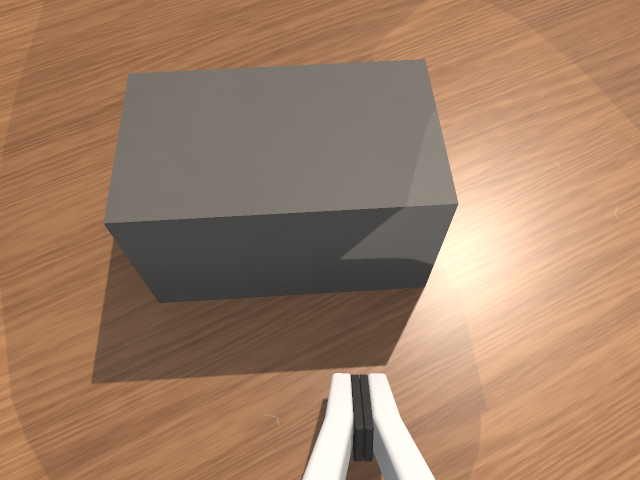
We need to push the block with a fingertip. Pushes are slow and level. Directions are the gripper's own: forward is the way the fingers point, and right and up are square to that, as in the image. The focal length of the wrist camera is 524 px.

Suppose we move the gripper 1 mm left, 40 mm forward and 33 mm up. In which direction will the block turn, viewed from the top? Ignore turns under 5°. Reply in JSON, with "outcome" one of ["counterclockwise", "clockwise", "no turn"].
{"outcome": "counterclockwise"}

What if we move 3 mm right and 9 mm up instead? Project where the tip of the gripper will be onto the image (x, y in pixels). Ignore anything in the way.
[369, 364]
